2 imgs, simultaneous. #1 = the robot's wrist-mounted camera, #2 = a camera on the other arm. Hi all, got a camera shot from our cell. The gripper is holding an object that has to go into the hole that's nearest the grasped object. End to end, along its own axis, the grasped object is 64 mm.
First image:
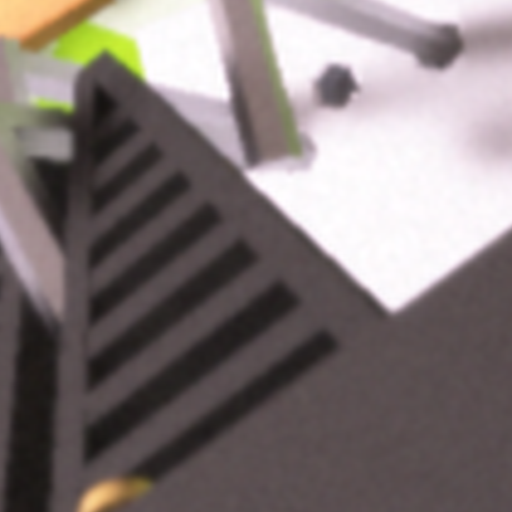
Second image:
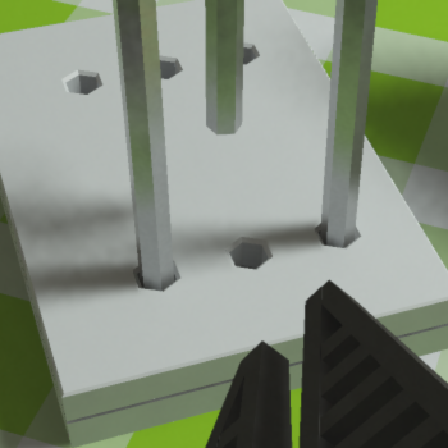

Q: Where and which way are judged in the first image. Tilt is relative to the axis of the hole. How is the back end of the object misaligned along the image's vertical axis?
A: Tilted down
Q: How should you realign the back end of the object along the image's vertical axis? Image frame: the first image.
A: Tilt it up
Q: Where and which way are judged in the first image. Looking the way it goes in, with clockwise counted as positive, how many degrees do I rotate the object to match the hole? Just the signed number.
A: +19
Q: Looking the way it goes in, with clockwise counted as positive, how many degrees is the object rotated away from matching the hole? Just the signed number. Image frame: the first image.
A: -19
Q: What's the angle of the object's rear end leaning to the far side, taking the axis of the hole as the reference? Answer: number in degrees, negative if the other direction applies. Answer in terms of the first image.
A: 0
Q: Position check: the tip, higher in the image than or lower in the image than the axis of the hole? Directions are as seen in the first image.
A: lower
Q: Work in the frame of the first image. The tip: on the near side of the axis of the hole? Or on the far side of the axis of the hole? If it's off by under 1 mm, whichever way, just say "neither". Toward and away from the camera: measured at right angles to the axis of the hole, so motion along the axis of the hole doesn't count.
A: near side
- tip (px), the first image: (301, 153)
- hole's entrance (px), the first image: (335, 83)
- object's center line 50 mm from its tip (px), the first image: (52, 134)
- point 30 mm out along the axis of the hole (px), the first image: (222, 51)
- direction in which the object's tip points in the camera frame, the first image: [0.61, 0.07, 0.79]
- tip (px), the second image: (224, 126)
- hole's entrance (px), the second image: (248, 252)
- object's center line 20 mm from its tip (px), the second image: (224, 11)
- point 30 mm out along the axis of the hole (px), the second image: (249, 101)
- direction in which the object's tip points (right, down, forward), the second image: [-0.05, 0.70, 0.71]
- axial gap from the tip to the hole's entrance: 17 mm
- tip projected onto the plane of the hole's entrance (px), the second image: (225, 205)
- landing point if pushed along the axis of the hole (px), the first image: (358, 164)
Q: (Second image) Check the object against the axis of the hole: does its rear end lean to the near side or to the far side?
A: far side
